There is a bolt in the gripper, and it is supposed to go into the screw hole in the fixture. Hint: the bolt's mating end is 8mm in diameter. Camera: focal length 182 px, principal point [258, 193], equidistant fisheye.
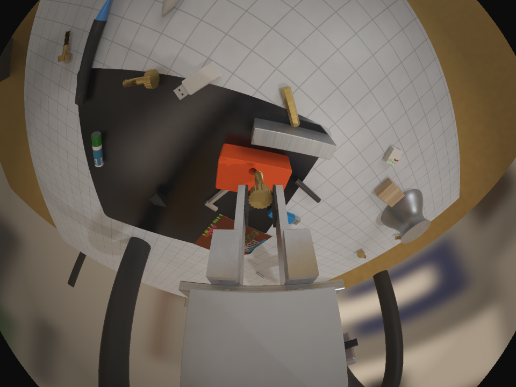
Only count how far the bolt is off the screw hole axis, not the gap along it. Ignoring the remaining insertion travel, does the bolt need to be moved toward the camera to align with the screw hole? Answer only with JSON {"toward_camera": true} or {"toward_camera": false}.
{"toward_camera": false}
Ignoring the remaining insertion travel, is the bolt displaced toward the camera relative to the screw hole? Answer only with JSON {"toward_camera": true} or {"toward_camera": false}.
{"toward_camera": true}
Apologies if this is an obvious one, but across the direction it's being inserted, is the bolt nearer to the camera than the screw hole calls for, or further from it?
nearer
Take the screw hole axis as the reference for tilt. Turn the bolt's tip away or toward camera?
toward
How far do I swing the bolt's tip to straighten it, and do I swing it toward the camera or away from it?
5°, toward the camera
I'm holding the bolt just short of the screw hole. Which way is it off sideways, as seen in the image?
Right.
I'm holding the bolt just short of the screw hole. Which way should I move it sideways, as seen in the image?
Left.
